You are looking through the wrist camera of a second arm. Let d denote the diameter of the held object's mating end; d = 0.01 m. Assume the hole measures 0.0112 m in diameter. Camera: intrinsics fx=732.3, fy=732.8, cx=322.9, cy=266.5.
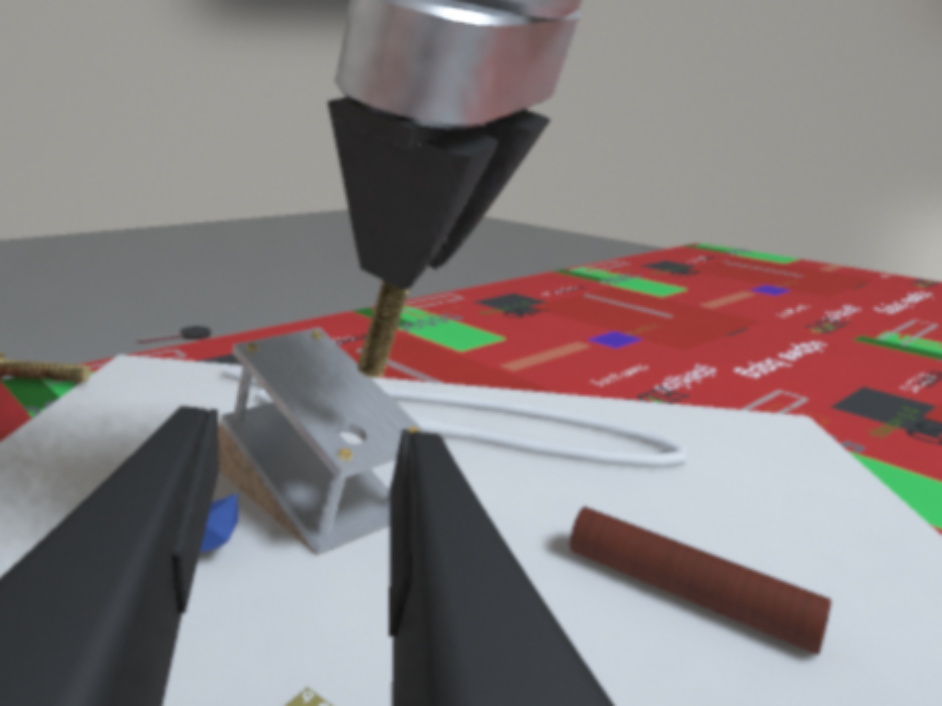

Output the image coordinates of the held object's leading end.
(369, 370)
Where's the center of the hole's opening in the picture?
(351, 433)
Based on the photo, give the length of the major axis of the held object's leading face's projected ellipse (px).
27 px
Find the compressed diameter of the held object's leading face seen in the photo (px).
14 px
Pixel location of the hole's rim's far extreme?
(354, 424)
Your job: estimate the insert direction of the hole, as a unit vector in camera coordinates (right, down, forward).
[-0.20, 0.87, 0.45]
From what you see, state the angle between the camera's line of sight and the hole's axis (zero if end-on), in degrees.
52 deg
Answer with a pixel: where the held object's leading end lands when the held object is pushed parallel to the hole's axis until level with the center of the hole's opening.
(354, 426)
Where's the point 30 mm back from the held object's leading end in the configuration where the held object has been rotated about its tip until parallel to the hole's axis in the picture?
(390, 299)
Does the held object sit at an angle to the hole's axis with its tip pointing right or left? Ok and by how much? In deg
left, 1 deg
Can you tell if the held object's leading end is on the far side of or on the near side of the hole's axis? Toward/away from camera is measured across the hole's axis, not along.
far side
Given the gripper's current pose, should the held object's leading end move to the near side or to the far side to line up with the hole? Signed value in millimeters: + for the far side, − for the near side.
-4.1
